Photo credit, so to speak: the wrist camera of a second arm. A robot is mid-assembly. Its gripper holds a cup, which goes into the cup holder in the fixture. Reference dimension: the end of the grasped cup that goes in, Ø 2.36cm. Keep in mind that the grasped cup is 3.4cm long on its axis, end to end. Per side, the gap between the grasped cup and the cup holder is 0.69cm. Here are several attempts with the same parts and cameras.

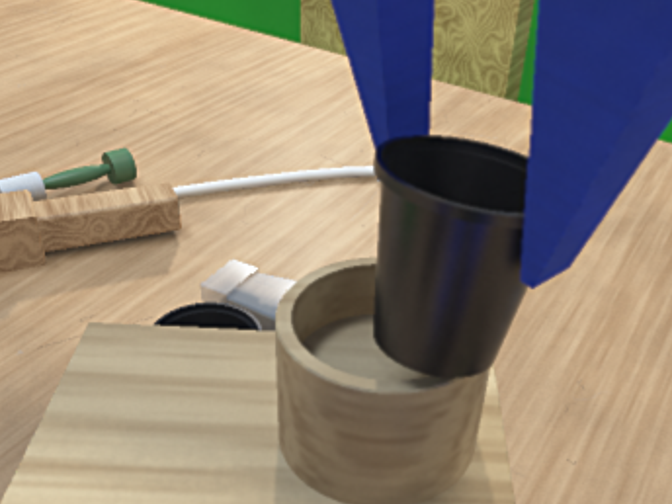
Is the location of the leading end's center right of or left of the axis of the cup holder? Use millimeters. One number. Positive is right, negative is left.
+9.7
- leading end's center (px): (434, 340)

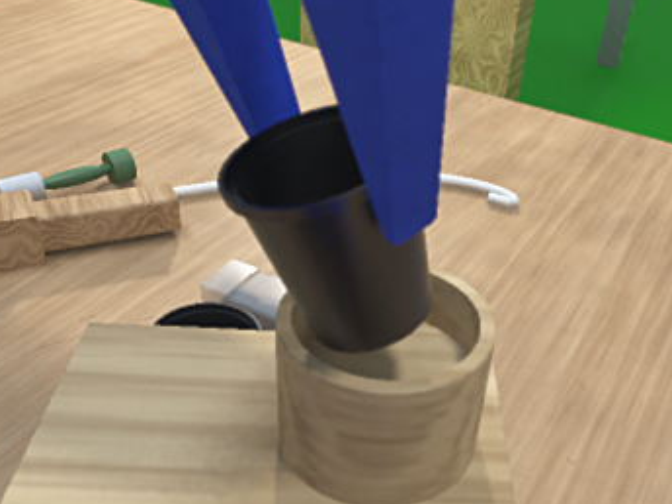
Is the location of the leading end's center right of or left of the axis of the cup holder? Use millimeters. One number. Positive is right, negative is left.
-3.1
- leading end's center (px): (371, 309)

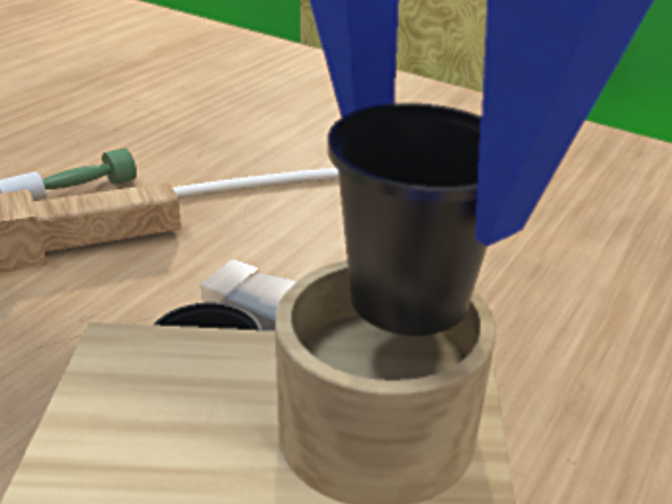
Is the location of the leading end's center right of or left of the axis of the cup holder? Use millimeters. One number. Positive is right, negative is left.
+4.2
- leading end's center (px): (409, 298)

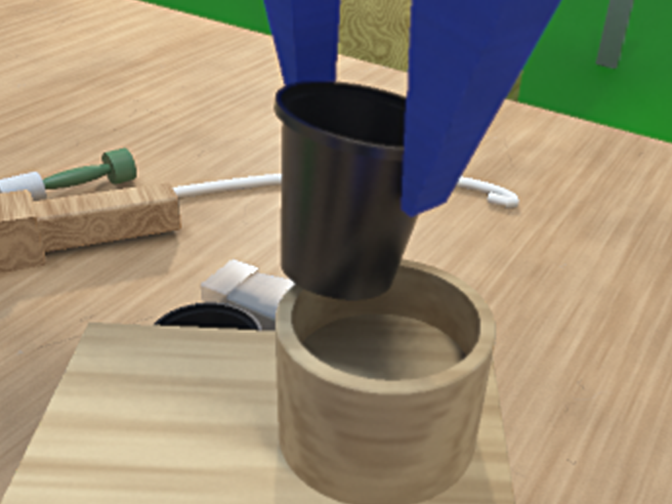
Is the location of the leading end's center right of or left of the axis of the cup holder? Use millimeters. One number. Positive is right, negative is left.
-10.5
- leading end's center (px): (337, 269)

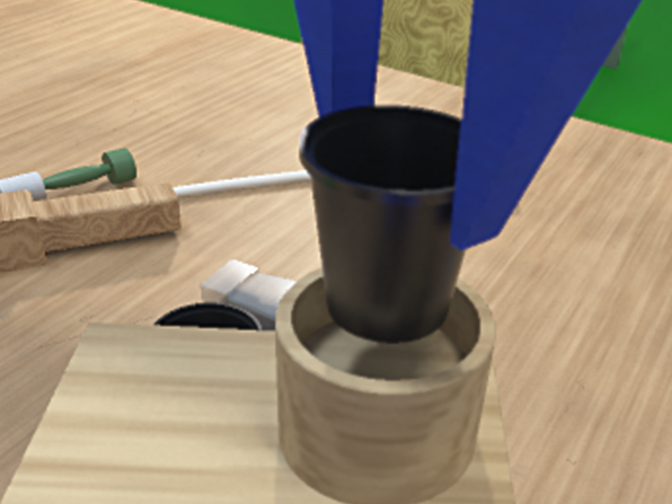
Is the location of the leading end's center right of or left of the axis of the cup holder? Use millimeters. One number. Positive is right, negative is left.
0.0
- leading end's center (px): (387, 305)

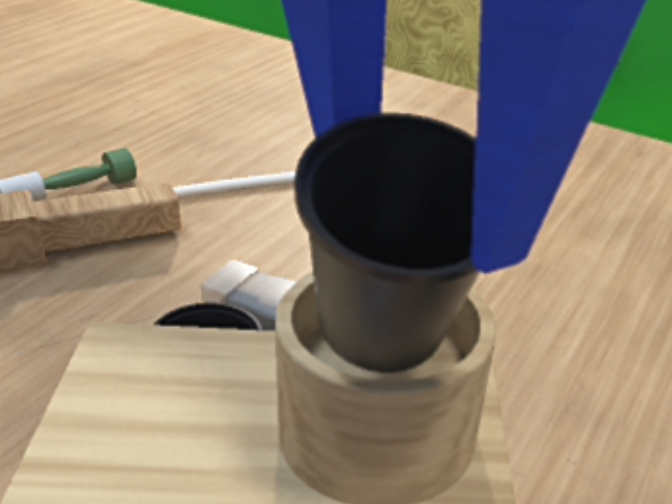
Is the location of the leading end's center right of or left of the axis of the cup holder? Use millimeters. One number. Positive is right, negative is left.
-0.8
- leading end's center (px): (382, 318)
